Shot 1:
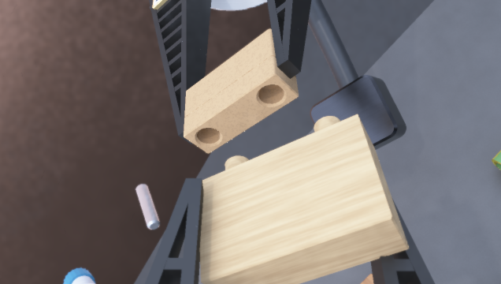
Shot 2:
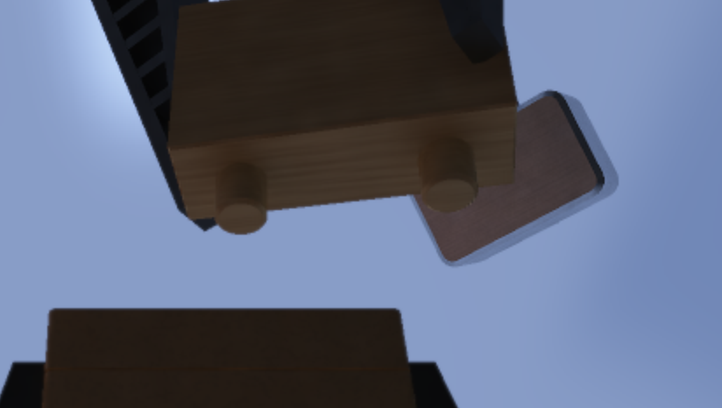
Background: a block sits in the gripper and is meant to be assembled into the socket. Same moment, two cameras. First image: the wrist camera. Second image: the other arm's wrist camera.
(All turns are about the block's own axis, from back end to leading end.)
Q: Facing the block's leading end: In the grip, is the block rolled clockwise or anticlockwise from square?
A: Clockwise
